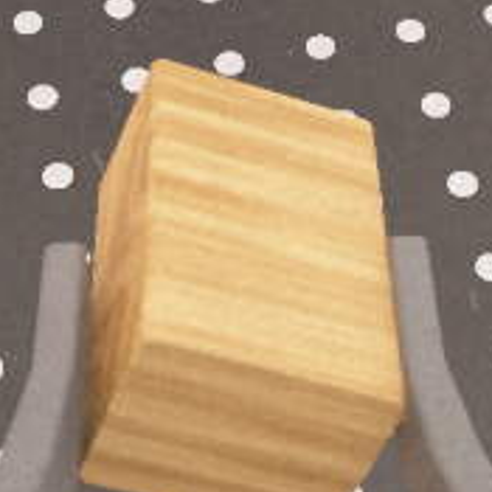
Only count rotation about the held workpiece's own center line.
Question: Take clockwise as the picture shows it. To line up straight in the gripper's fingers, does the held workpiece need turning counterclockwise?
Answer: yes
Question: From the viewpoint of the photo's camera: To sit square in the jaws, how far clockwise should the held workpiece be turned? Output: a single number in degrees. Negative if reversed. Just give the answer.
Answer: -22
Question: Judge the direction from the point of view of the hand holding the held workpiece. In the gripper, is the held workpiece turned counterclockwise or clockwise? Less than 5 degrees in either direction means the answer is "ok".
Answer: clockwise
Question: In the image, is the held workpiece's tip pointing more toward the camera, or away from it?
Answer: away
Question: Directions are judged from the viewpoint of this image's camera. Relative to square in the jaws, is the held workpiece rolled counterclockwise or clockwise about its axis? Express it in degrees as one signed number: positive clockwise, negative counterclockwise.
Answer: 22
